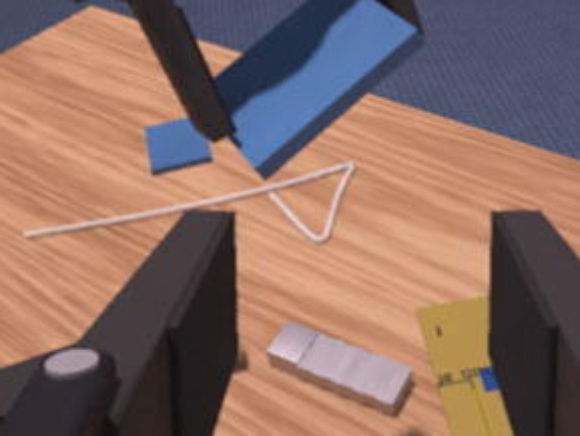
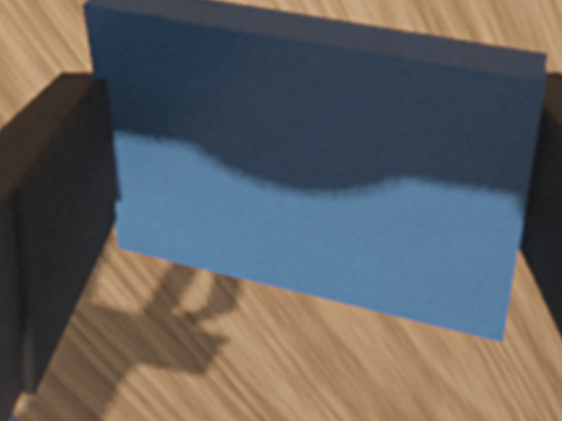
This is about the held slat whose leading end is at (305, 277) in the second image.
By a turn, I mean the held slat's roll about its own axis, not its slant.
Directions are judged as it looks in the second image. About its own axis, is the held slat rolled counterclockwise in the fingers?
no
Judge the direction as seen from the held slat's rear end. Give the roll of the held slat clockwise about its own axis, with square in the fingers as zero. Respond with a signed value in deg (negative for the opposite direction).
16
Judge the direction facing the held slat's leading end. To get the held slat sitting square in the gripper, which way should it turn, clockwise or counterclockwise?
clockwise
